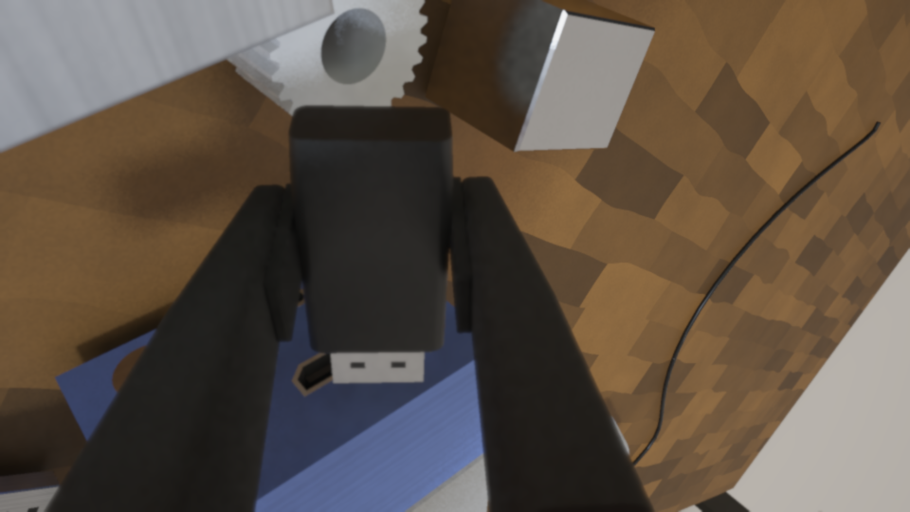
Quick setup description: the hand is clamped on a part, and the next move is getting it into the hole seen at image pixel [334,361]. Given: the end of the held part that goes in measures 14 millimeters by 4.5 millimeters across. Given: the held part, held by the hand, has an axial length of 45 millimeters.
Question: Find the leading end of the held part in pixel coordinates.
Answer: (378, 372)
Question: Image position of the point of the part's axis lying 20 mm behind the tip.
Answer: (376, 278)
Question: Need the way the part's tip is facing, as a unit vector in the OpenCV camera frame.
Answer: [-0.05, 0.78, 0.63]
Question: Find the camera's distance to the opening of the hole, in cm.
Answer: 12.8 cm
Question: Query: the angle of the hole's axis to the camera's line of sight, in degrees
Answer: 40.9
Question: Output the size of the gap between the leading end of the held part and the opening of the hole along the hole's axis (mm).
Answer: 9.4
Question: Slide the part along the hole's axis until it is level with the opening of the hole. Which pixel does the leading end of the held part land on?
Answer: (381, 408)
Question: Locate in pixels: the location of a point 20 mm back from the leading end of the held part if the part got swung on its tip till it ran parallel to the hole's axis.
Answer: (371, 280)
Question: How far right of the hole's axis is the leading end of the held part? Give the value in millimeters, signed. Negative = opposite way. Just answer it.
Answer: +7.1
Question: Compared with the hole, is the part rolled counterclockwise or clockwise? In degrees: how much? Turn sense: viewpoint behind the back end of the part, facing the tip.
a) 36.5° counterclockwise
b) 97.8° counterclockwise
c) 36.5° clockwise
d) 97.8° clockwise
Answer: c
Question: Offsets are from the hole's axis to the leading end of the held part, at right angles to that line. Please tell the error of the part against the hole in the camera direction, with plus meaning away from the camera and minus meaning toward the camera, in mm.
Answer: -11.6 mm
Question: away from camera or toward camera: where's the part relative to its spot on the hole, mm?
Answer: toward camera, 11.6 mm
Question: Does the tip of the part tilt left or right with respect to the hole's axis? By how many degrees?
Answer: 2.1° left
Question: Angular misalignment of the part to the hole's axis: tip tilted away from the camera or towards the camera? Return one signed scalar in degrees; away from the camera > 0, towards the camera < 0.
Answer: -1.3
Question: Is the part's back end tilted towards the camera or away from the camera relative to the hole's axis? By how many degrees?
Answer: 1.3° away
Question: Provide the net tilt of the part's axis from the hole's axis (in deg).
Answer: 2.5
